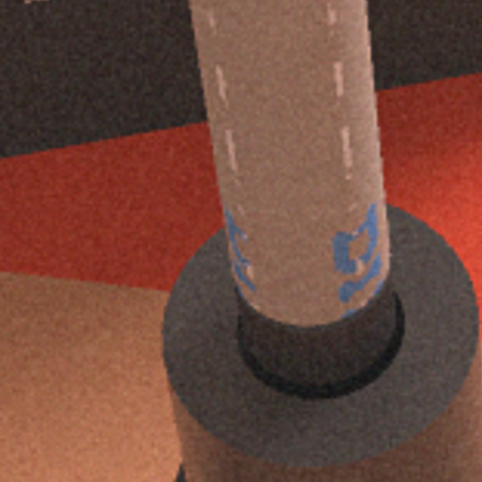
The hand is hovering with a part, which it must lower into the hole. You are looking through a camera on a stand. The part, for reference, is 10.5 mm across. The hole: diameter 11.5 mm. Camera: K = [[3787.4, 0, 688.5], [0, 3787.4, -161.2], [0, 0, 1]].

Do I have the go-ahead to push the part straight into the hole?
Yes. It's lined up and straight, so push it straight in.
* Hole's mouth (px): (320, 326)
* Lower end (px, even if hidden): (319, 324)
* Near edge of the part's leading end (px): (326, 378)
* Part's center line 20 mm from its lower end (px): (298, 160)
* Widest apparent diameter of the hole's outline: 169 px
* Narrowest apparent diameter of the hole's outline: 143 px
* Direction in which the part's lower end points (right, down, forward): [-0.01, 0.62, 0.78]
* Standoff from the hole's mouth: 0 mm
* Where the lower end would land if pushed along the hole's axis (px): (319, 326)
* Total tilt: 0 degrees
